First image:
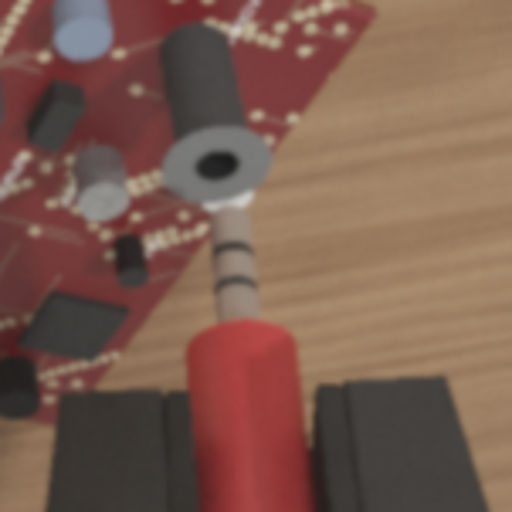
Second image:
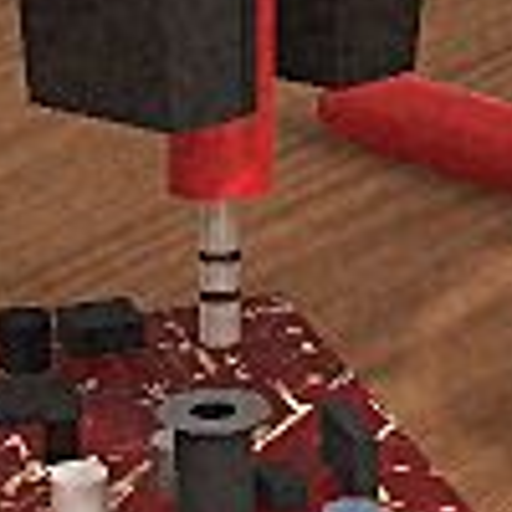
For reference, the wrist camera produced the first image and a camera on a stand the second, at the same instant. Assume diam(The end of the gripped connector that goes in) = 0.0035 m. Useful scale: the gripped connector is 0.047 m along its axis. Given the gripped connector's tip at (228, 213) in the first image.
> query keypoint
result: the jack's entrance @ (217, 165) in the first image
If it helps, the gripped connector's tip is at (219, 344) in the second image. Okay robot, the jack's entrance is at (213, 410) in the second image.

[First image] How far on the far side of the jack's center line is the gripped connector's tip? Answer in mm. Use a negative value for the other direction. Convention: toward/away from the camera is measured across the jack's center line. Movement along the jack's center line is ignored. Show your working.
The first image: tip at (228, 213), jack at (217, 165)
The second image: tip at (219, 344), jack at (213, 410)
Let g be the gap along the axis, d the offset away from the first image's camera, and s the offset to the right in the first image
s ≈ 0.2 mm
In the first image it looks 4.2 mm out along the axis: 0.74 g + 0.67 d = 4.2
In the second image it looks 0.6 mm across the axis (right is positive): -0.79 d - 0.61 s = 0.6
Solving: g = 6.5 mm, d = -0.9 mm
Answer: -0.9

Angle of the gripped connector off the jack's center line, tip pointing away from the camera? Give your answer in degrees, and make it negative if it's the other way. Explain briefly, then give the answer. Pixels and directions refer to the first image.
If it were straight, the gripped connector would be seen about 49° from end-on
It's seen about 52° from end-on
Its rear end leans 52 - 49 = 3° farther from the camera, so its tip points closer to the camera
Answer: -3
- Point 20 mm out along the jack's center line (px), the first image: (253, 346)
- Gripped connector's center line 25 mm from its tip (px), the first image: (252, 472)
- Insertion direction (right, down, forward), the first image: [-0.09, -0.74, 0.67]
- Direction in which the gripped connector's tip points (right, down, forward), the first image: [-0.01, -0.78, 0.62]
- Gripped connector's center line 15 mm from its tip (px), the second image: (219, 176)
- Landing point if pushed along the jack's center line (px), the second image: (220, 413)
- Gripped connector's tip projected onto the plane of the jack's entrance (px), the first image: (217, 158)
